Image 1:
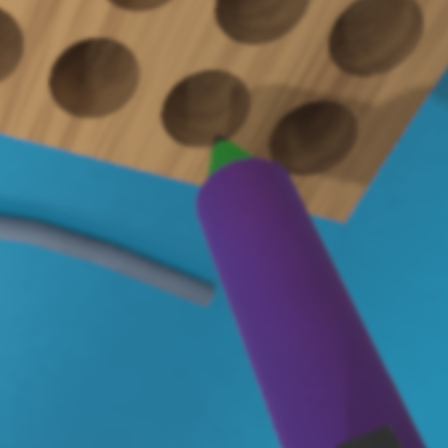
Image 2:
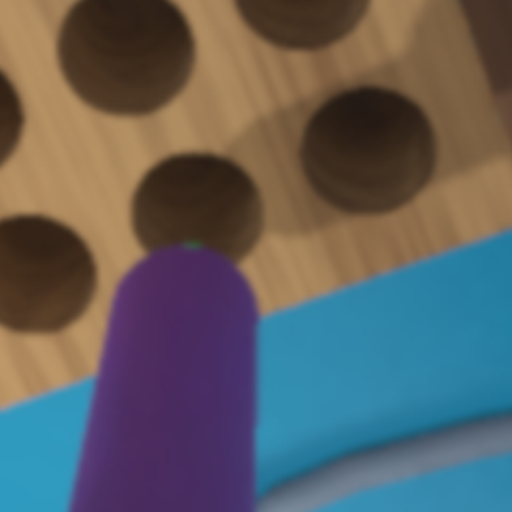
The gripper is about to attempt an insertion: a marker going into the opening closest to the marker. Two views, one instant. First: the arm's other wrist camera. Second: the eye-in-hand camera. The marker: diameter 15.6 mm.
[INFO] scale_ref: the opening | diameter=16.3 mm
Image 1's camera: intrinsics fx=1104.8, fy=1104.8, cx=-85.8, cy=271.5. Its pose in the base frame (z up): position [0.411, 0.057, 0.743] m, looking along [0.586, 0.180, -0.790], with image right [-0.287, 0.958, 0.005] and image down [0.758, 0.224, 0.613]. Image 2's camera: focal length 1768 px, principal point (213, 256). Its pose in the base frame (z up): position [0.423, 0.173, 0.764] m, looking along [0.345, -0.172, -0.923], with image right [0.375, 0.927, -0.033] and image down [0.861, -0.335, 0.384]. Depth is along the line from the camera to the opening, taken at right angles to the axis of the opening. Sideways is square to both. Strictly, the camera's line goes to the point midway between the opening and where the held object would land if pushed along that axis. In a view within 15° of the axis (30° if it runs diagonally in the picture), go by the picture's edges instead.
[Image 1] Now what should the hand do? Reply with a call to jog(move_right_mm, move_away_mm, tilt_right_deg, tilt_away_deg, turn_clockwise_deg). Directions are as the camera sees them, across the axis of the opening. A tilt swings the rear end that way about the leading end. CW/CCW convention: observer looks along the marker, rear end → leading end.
jog(0.0, 0.1, 0, 0, 0)
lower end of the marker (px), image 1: (218, 138)
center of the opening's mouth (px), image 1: (205, 109)
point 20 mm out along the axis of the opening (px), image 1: (231, 169)
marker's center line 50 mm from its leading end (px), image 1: (298, 325)
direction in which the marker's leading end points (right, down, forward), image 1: [-0.01, -0.61, 0.79]
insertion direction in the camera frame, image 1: [-0.01, -0.61, 0.79]
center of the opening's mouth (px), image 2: (197, 214)
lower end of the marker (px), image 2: (192, 246)
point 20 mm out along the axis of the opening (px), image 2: (189, 281)
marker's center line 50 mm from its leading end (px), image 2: (168, 461)
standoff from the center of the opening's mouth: 10 mm
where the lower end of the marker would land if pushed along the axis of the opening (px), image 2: (196, 214)
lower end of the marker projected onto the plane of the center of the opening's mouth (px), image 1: (205, 109)
